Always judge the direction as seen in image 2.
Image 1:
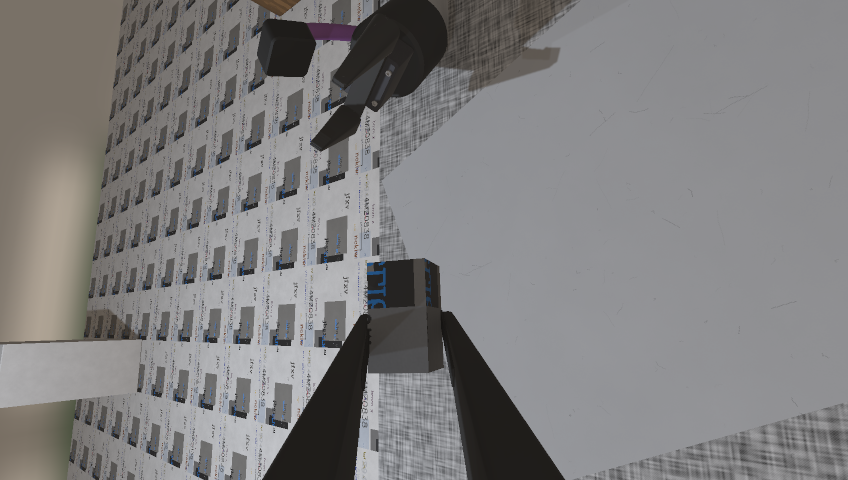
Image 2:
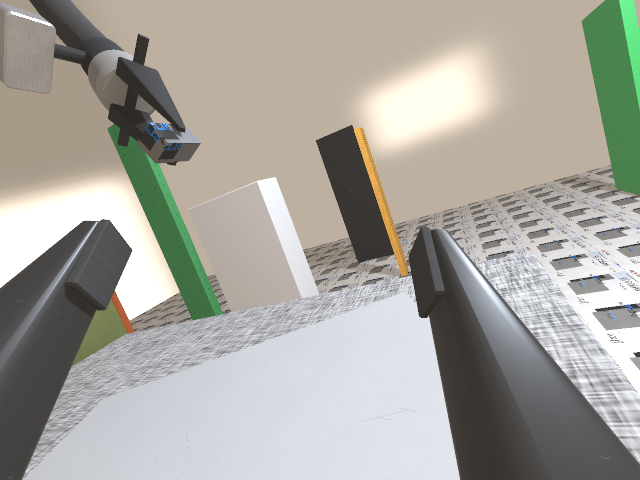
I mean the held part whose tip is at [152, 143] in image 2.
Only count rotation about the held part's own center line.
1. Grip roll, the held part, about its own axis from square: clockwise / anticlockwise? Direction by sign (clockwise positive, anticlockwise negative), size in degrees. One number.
18
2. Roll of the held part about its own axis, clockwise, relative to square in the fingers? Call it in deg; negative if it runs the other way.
18
